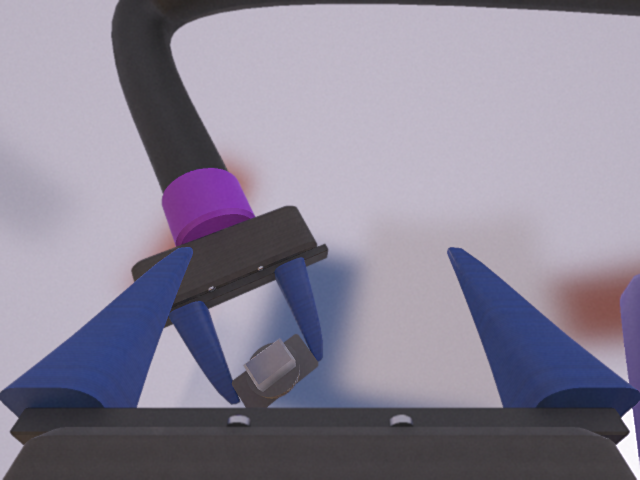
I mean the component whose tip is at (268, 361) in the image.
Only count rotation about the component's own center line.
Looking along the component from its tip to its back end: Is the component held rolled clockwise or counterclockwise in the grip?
counterclockwise

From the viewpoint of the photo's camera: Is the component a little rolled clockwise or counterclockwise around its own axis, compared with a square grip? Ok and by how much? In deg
10.8 degrees counterclockwise
